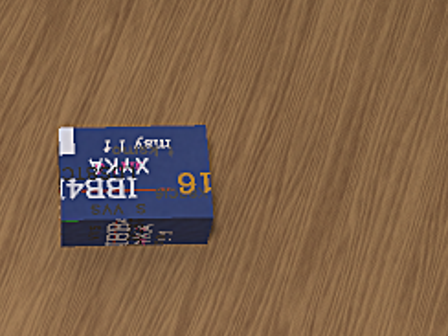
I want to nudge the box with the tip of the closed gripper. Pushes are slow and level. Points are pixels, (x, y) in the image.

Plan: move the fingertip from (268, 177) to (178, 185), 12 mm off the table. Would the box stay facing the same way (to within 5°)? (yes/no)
yes
